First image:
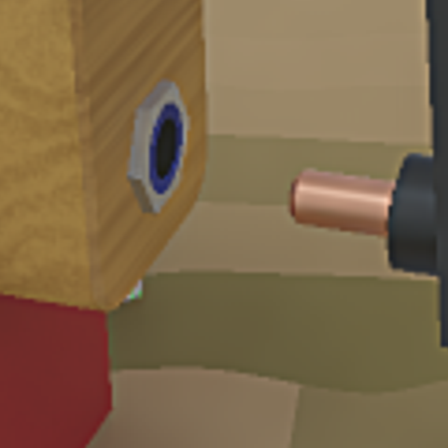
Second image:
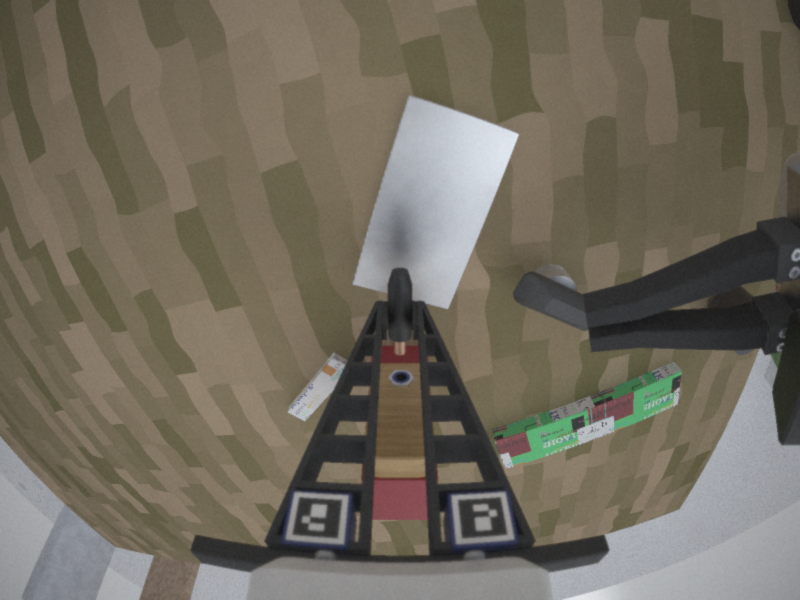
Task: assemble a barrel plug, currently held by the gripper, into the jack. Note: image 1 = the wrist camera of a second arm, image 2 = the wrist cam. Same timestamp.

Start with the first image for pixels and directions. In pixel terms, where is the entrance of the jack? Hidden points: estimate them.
(165, 148)
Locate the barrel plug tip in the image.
(294, 195)
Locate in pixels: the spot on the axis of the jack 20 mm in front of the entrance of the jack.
(358, 175)
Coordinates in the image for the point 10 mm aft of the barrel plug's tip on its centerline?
(392, 210)
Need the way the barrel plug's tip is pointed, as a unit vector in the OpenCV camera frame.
[-0.93, -0.15, 0.34]
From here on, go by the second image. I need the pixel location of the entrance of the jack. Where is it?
(401, 377)
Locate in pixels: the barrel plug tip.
(399, 352)
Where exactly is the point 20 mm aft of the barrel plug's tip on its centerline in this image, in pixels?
(399, 320)
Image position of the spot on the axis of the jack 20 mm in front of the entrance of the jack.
(401, 346)
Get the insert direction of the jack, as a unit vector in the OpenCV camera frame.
[0.00, 0.86, 0.52]
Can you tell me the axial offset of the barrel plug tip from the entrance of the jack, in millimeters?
13
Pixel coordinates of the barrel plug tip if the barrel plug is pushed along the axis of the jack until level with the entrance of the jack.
(399, 372)
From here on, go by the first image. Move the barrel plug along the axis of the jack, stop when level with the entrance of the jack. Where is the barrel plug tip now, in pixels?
(169, 177)
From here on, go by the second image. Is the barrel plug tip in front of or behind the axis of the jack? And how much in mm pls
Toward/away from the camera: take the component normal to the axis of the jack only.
4 mm behind
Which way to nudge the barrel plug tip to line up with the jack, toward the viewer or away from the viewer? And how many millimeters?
4 mm toward
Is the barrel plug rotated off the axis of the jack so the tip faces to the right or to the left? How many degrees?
0°
